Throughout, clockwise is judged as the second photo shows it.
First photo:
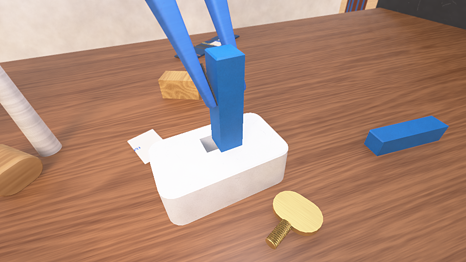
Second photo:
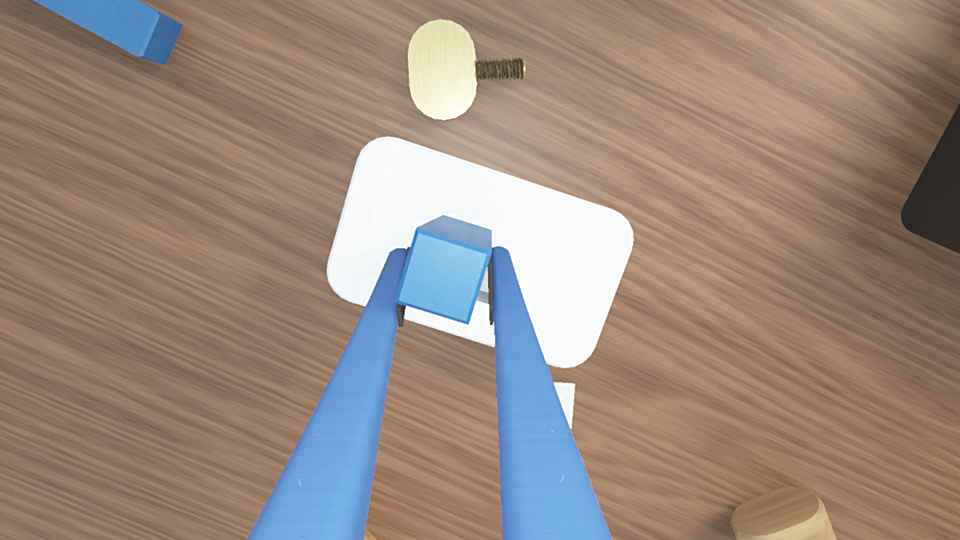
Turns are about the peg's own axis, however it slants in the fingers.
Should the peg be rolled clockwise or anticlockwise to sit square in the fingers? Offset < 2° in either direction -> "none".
Anticlockwise
